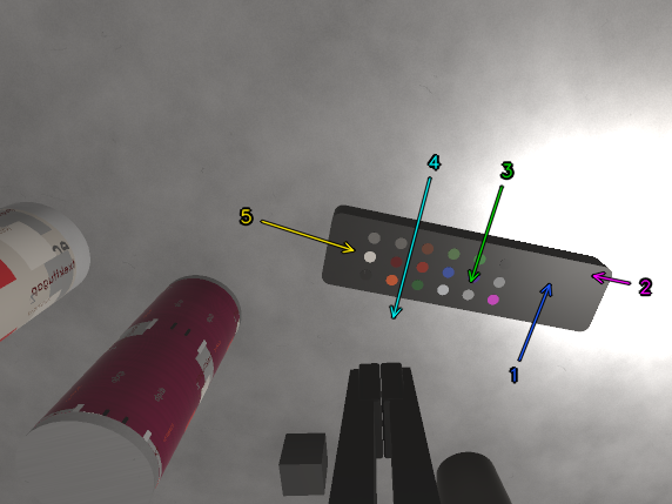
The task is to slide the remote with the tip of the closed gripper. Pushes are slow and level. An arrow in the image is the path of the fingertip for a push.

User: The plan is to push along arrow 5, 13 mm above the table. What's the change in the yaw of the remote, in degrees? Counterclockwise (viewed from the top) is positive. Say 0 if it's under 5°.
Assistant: 0
